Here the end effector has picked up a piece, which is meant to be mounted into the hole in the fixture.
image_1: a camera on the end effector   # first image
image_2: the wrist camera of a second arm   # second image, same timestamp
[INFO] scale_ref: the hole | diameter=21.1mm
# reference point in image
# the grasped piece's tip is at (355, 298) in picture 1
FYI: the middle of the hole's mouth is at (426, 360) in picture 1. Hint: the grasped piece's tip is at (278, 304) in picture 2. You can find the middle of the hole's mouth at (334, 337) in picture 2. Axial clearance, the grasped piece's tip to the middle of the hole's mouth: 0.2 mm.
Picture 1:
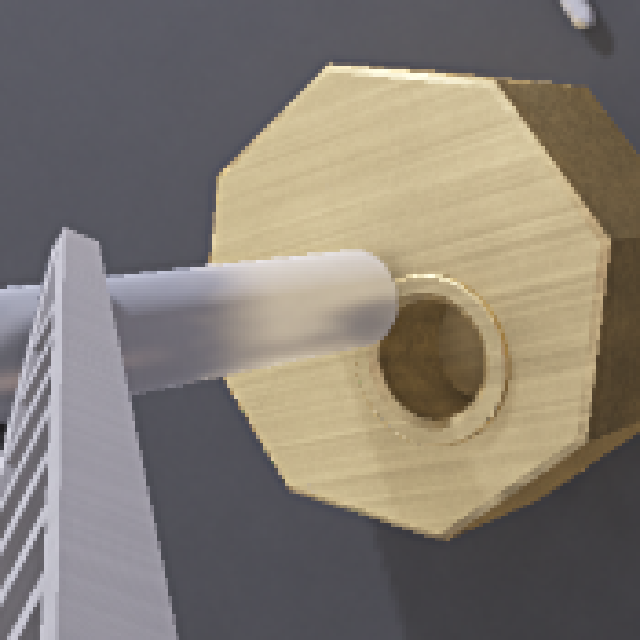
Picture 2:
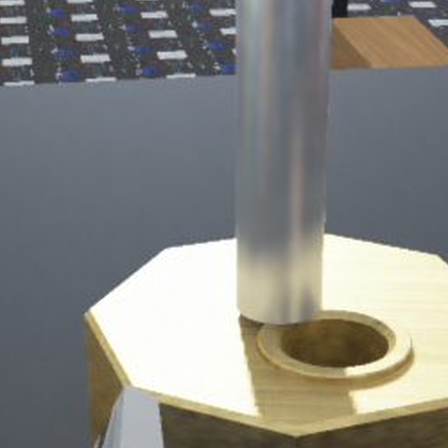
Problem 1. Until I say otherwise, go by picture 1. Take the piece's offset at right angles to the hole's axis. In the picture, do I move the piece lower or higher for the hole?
Move it lower in the picture.
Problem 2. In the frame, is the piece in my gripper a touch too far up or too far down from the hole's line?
up
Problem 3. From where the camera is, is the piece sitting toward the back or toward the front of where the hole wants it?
back
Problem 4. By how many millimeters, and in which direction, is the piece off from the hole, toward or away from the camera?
12 mm away from the camera
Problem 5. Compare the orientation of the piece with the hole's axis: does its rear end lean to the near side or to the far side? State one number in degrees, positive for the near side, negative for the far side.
0
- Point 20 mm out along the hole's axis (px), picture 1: (364, 375)
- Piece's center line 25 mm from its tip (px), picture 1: (274, 311)
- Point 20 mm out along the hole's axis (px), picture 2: (338, 243)
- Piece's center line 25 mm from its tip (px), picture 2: (280, 189)
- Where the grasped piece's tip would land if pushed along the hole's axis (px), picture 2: (278, 304)
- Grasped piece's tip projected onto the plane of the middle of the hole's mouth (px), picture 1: (356, 298)
